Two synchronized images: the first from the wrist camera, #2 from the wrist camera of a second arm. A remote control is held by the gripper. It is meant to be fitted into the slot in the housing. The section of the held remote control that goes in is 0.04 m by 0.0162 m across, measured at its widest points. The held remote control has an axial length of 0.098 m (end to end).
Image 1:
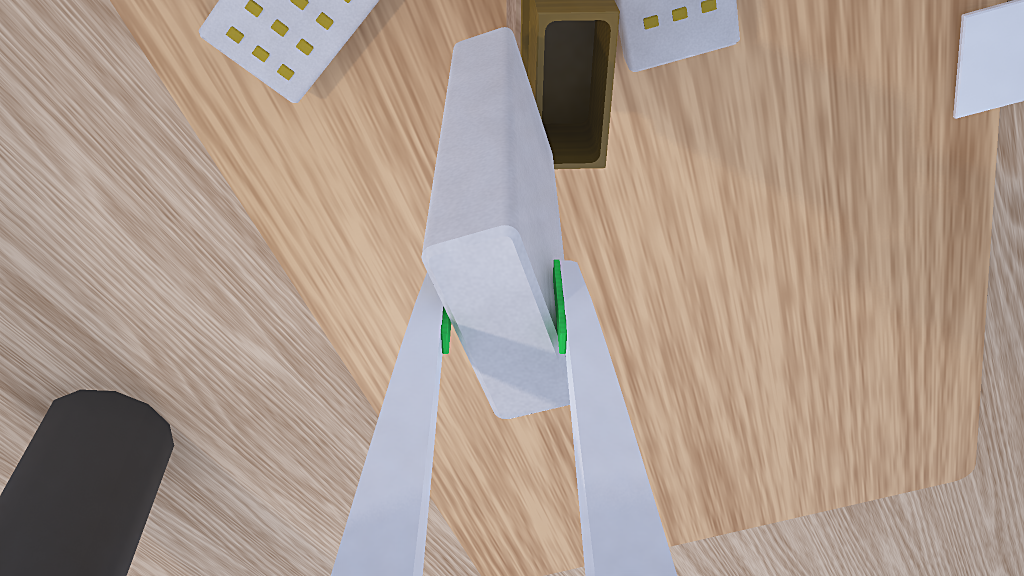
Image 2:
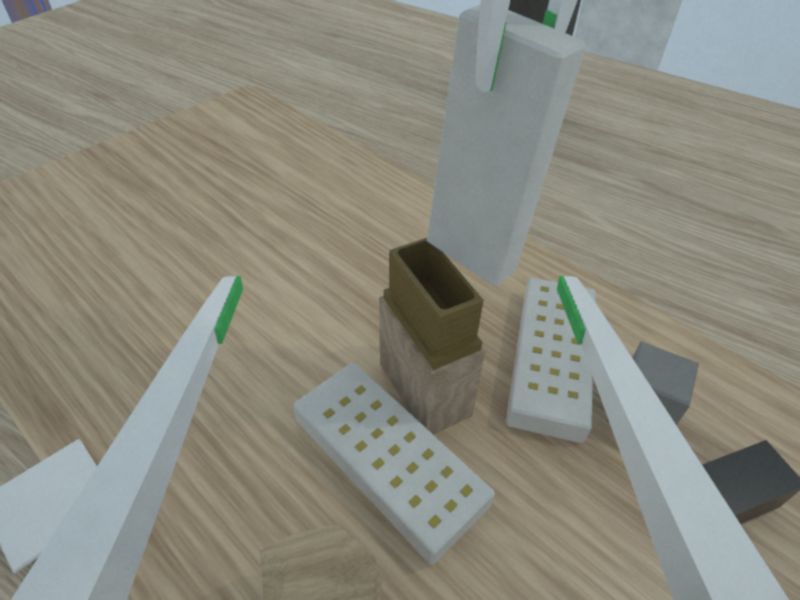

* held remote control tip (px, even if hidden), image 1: (505, 104)
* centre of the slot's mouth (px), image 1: (574, 96)
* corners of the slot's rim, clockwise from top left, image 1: (545, 20), (611, 19), (599, 162), (540, 164)
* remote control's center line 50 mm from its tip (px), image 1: (505, 195)
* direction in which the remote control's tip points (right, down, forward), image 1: [0.00, -0.59, 0.81]
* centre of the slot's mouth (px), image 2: (434, 273)
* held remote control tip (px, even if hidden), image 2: (470, 256)
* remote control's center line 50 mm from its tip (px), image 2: (492, 158)
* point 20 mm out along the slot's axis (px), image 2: (437, 237)
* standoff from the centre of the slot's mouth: 1.2 mm
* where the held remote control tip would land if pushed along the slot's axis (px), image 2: (469, 258)
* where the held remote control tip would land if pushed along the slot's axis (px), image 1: (504, 102)
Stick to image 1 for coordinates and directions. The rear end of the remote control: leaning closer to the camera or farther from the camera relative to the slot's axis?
closer
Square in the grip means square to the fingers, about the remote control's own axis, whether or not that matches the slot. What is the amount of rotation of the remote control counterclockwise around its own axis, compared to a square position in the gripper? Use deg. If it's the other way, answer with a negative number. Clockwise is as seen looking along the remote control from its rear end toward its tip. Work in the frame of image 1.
18
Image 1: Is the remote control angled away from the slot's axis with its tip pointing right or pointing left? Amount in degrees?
right, 2 degrees
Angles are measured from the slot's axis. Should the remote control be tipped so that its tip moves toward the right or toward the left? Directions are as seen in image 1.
Its tip should move toward the left.
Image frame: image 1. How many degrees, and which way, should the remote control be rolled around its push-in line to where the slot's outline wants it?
18° clockwise.
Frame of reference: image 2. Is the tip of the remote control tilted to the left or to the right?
The tip is tilted to the left.
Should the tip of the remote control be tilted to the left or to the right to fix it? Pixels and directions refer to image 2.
The tip should be tilted to the right.
